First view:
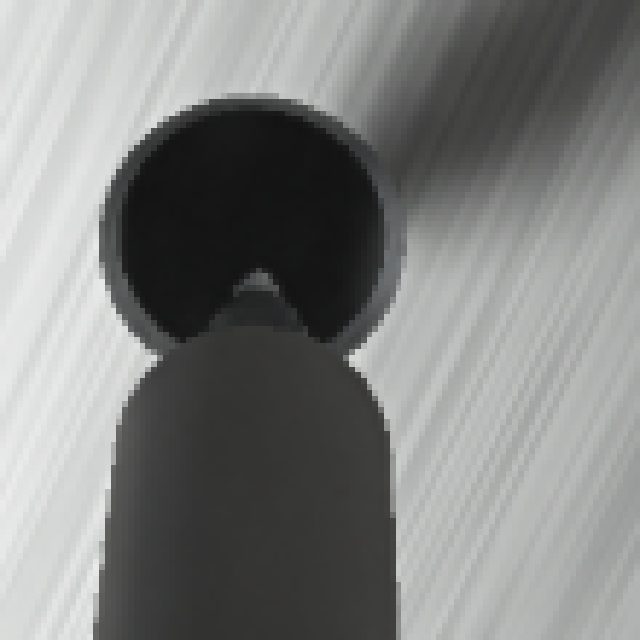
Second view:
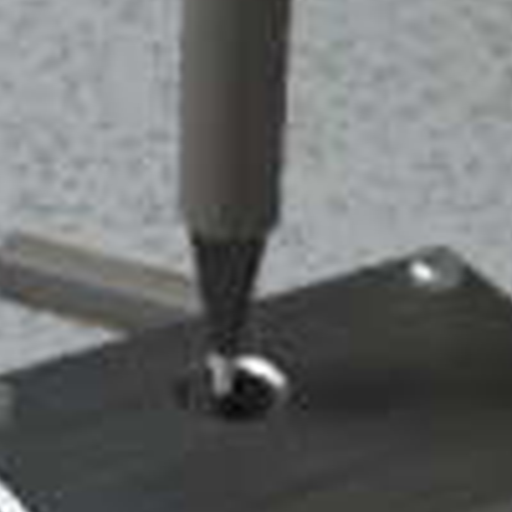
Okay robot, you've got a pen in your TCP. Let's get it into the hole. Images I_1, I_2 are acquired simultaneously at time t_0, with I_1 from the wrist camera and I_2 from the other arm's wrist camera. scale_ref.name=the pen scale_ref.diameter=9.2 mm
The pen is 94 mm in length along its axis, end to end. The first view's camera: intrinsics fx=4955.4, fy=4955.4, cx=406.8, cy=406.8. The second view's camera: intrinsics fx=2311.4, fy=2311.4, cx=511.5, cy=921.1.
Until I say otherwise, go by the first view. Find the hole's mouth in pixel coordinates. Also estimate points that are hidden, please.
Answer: [252, 243]
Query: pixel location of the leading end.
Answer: [258, 283]
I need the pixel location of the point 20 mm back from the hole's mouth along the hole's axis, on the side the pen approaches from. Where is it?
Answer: [245, 426]
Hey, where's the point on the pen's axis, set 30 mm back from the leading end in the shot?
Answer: [248, 582]
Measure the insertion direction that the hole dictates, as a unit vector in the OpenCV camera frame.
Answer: [-0.02, -0.33, 0.94]
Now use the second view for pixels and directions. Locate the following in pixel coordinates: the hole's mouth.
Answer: [229, 388]
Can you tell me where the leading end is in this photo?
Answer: [223, 392]
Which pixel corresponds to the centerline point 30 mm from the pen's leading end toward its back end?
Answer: [233, 94]
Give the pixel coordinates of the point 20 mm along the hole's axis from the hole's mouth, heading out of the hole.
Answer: [236, 197]
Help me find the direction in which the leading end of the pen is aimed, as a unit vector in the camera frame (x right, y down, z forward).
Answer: [-0.12, 0.69, 0.72]
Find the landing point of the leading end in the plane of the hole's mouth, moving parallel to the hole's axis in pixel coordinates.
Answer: [223, 395]
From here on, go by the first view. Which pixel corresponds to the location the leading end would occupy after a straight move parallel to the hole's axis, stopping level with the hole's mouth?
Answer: [258, 280]
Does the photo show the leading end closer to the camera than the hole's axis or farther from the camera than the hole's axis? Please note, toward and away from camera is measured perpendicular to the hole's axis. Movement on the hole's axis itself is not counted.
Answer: farther
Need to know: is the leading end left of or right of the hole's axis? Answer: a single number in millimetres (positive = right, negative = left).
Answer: 0.3
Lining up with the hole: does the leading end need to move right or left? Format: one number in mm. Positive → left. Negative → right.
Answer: 0.3
